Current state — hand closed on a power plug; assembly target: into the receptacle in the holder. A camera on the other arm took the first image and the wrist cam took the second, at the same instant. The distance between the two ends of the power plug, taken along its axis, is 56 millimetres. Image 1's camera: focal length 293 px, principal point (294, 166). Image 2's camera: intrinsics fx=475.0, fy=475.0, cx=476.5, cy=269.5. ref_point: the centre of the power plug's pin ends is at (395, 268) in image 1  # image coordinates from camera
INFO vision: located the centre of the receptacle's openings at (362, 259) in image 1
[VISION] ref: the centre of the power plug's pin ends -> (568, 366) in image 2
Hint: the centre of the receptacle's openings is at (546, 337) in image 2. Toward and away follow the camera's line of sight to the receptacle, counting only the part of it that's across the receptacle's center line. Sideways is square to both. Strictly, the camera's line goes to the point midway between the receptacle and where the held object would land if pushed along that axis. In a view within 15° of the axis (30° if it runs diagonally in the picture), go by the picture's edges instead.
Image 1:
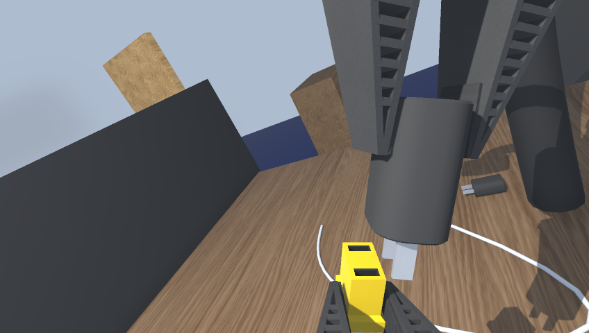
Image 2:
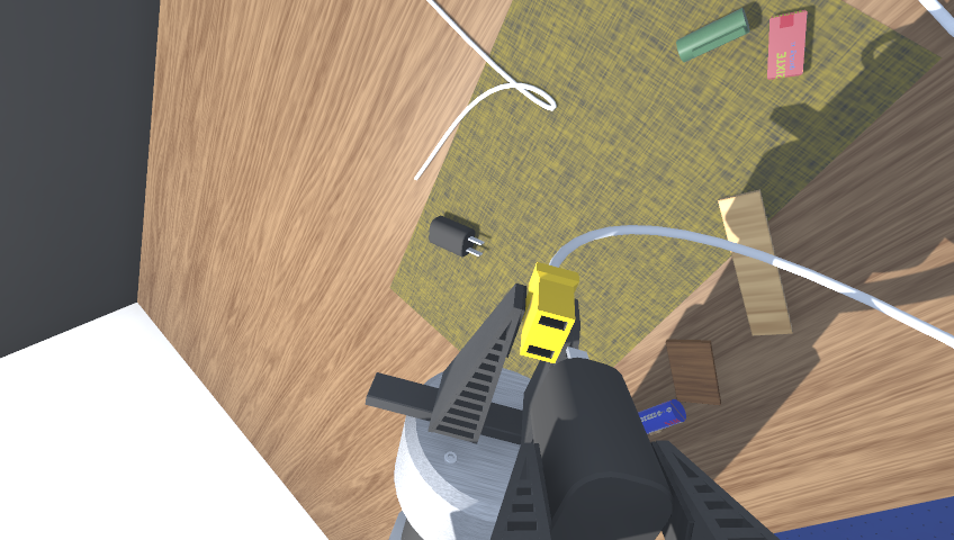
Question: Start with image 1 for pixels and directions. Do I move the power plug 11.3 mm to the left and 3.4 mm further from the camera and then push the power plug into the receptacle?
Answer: Not yet. Swing the power plug's tail end 12° nearer to the camera, pivoting on its tip. Roll it 4° anticlockwise, as seen from its tail end. Then make that move, and push it straight in.
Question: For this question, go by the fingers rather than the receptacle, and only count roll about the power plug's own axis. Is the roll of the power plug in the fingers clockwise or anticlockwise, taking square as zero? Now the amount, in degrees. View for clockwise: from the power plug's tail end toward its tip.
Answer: Clockwise, 19°
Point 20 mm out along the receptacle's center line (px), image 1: (368, 212)
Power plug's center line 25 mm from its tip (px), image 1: (406, 197)
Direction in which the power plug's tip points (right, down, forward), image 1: [-0.07, 0.98, 0.21]
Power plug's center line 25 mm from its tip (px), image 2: (582, 422)
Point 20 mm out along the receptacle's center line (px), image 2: (545, 387)
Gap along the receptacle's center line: 2.4 mm
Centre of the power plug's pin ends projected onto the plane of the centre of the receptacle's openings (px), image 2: (568, 361)
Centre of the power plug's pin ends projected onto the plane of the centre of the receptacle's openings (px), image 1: (394, 273)
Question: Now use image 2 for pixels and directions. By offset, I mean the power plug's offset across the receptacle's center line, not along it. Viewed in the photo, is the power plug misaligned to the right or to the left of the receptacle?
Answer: Right
